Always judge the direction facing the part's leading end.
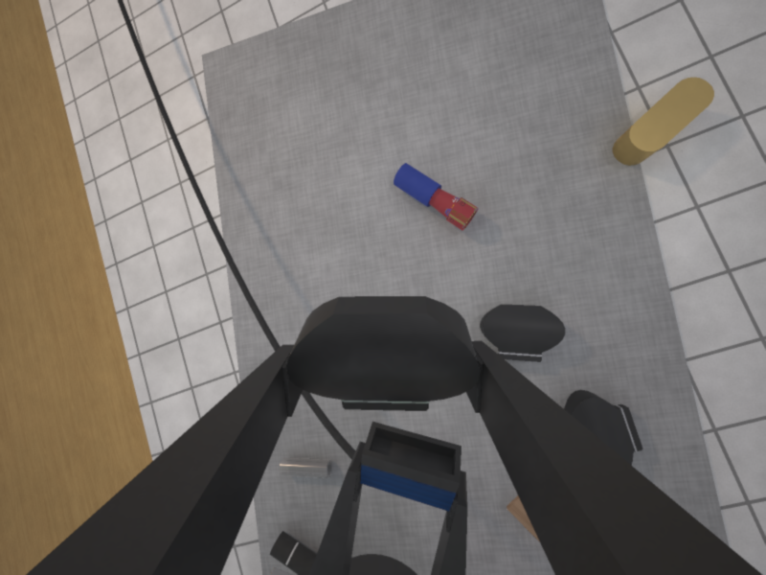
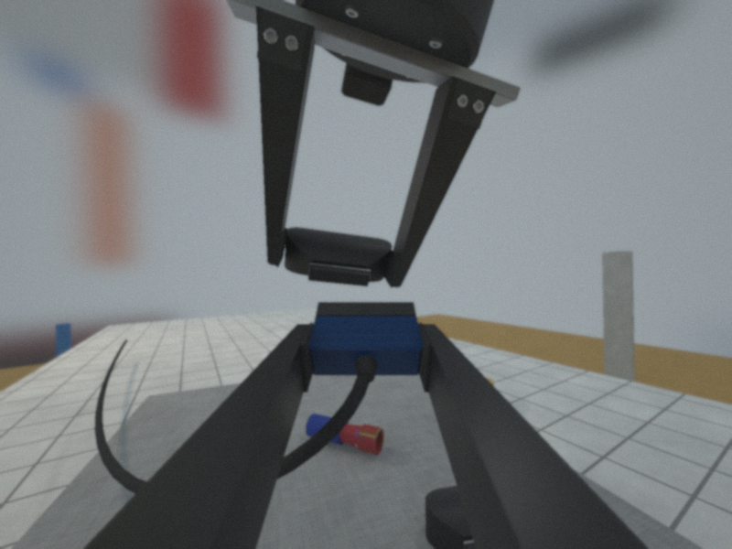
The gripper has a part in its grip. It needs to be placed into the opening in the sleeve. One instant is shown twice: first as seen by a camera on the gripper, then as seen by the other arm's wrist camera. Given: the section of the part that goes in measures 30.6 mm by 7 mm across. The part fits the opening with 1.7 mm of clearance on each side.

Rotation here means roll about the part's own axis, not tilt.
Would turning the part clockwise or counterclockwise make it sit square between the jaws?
clockwise
